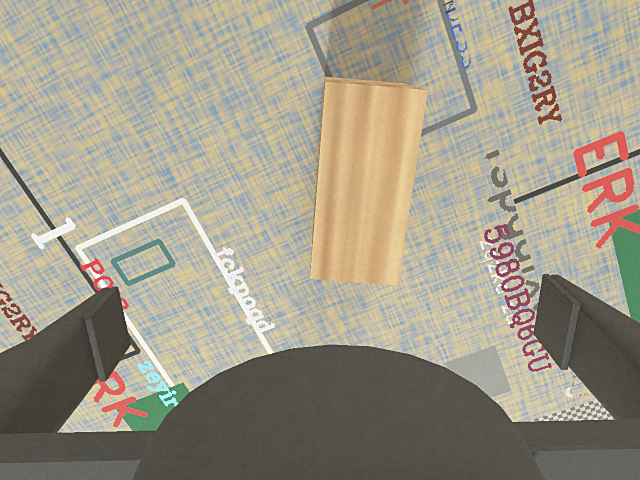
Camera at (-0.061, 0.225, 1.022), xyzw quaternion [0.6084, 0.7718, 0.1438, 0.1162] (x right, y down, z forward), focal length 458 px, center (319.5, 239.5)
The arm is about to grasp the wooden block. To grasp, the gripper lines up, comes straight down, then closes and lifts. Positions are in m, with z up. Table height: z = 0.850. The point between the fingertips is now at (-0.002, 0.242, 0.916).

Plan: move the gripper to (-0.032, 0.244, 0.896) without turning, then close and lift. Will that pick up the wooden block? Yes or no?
No

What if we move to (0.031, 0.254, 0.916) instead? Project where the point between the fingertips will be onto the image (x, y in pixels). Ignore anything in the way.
(345, 416)

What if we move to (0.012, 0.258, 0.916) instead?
(375, 365)
